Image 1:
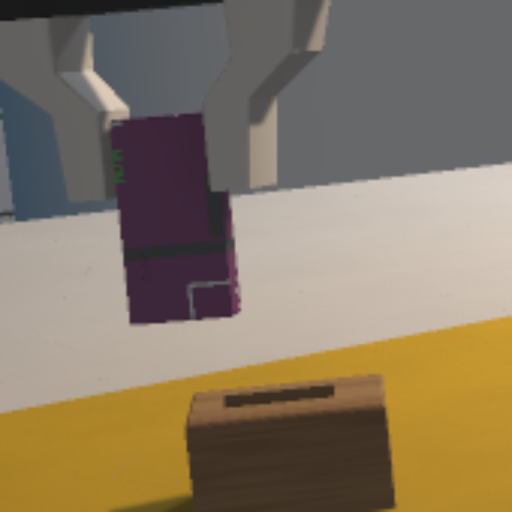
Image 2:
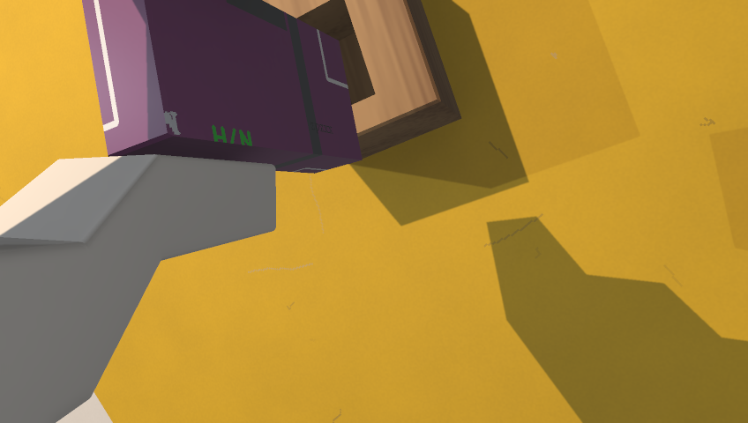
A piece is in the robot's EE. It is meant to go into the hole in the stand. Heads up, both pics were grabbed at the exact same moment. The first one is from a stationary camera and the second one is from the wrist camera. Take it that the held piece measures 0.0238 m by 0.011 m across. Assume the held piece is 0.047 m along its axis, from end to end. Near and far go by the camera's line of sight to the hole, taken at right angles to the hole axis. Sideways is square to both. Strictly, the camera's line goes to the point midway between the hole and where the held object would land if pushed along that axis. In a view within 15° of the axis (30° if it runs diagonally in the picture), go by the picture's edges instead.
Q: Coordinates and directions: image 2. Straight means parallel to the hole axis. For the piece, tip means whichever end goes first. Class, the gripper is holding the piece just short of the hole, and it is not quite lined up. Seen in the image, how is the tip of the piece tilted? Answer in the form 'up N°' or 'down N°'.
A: up 4°
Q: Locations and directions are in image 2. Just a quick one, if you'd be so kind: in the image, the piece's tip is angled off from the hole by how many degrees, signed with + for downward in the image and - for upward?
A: -4°
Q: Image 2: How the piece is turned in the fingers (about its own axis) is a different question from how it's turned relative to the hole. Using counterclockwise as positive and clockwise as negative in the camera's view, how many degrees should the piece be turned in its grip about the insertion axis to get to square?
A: -12°
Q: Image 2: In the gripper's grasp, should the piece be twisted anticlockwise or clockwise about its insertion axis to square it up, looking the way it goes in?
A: Clockwise
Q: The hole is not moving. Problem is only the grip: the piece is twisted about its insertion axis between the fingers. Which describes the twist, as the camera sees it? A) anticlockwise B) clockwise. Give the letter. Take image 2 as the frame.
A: A
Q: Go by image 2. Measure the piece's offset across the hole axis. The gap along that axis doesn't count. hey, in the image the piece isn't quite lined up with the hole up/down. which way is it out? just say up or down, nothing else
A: down
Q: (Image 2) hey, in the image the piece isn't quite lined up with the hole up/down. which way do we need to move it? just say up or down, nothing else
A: up
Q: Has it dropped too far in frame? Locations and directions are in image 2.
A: Yes
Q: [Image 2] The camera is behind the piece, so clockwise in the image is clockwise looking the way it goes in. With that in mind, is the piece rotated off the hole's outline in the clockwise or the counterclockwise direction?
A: It's rotated off in the clockwise direction.
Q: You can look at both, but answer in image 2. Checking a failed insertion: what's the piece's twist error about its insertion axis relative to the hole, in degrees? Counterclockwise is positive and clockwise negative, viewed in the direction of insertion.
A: -7°
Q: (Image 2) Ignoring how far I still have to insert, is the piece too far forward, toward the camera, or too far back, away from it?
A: It's too far forward.
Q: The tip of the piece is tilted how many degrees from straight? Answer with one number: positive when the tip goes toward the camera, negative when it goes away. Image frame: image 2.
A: +4°
